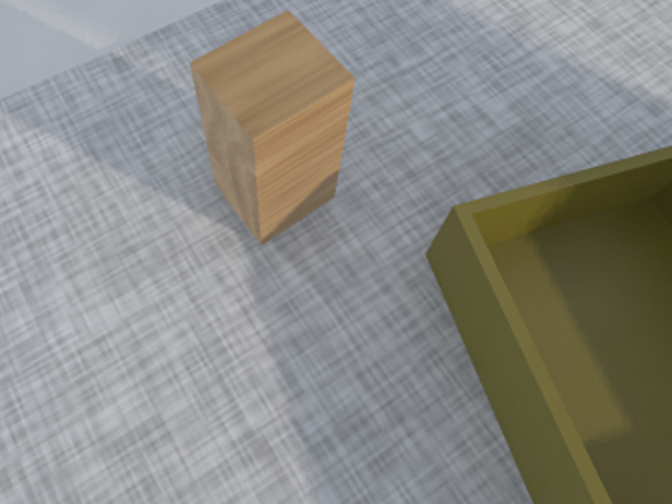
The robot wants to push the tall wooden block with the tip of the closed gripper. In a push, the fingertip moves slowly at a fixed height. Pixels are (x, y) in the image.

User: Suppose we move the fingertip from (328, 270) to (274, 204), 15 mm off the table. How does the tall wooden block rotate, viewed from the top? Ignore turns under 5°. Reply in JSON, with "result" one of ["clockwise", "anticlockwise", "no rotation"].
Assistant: {"result": "clockwise"}
